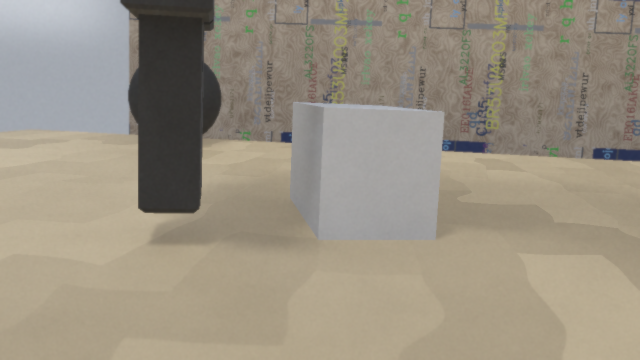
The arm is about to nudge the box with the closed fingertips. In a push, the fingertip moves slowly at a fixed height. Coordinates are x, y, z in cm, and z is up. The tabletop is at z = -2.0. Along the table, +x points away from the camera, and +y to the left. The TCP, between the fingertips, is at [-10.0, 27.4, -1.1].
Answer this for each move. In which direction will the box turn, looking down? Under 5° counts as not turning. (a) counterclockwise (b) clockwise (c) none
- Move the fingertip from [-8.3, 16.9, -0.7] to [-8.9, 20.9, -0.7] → b
